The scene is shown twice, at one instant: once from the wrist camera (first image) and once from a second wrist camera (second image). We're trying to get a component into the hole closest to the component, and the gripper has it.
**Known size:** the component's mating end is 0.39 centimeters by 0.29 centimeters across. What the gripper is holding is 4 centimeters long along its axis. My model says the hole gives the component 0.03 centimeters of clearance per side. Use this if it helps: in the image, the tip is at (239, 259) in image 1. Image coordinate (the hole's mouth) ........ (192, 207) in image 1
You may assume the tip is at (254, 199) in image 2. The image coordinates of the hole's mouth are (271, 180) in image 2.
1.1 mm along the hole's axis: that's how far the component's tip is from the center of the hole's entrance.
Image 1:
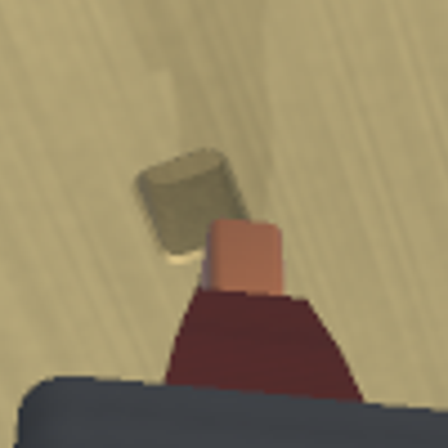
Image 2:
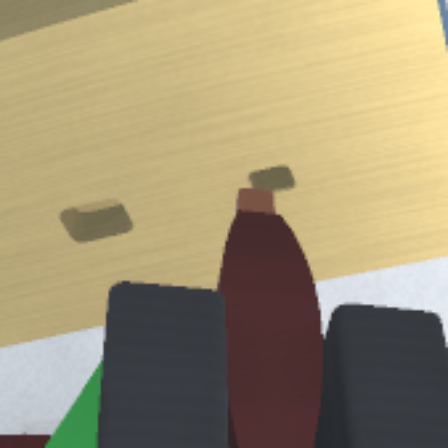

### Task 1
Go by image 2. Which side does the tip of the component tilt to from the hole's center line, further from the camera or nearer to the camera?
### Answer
further
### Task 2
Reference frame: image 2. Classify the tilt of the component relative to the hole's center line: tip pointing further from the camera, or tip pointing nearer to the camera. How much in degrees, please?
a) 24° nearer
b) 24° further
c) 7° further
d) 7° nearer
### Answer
c
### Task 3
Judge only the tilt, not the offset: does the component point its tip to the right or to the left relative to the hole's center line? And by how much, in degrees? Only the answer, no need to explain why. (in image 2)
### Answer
0°
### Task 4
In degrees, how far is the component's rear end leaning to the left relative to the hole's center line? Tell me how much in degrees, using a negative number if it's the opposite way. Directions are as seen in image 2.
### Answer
0
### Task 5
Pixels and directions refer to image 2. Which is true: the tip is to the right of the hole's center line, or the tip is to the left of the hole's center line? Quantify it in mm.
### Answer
left, 1.9 mm
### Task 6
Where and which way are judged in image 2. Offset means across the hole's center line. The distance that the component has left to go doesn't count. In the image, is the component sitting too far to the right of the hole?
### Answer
No
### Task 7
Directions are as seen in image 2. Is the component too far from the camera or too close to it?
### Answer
Too far from the camera, by 1.5 mm.
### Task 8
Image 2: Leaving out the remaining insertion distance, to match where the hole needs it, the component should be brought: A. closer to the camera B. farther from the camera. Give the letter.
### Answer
A
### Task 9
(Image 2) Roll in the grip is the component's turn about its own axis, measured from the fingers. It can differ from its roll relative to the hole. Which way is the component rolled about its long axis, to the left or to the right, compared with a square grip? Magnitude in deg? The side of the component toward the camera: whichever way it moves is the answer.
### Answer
0°
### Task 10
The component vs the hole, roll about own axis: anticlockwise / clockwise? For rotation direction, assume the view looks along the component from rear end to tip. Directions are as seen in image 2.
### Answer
clockwise
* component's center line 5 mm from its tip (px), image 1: (242, 342)
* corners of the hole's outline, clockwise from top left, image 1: (132, 178), (217, 148), (250, 236), (168, 264)
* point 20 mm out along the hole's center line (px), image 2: (280, 327)
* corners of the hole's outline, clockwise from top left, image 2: (247, 174), (287, 165), (295, 187), (255, 195)
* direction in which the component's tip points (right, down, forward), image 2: [-0.03, -0.74, 0.67]
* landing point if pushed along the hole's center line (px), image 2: (254, 191)
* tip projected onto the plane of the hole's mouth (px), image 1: (234, 240)
